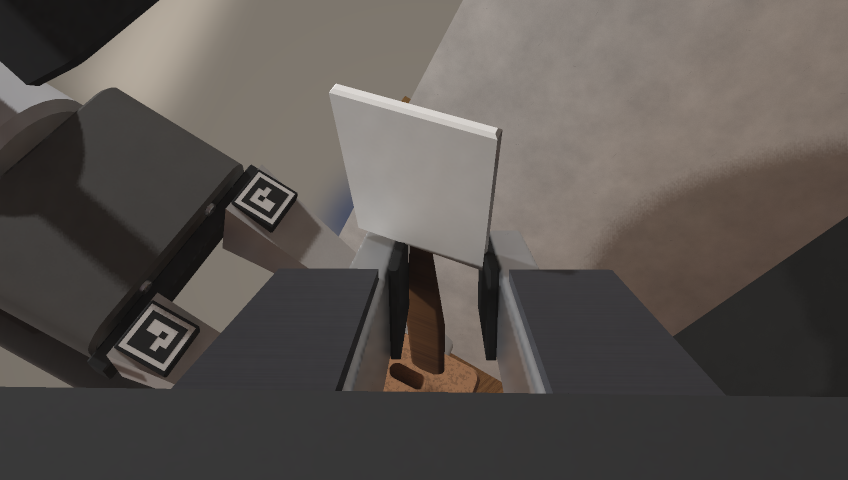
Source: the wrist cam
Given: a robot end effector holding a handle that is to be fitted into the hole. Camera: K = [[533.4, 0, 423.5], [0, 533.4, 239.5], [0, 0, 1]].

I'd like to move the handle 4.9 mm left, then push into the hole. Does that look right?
Not yet. Tilt the handle's tail end 14° right and 6° down in the image, pivoting on its leading end. Then make that move, and guide it straight in.

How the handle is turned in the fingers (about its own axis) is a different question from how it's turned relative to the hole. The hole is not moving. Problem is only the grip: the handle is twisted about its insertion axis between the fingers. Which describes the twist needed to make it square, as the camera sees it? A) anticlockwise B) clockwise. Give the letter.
A

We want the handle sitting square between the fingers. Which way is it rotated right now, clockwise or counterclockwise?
Right now it's rotated clockwise, by 22°.

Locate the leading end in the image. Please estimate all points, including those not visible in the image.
(428, 368)

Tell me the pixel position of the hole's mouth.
(407, 376)

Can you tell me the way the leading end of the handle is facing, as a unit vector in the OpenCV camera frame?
[0.03, 0.57, 0.82]

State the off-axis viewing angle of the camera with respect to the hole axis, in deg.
18°

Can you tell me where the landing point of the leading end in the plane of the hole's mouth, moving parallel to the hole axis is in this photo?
(420, 377)
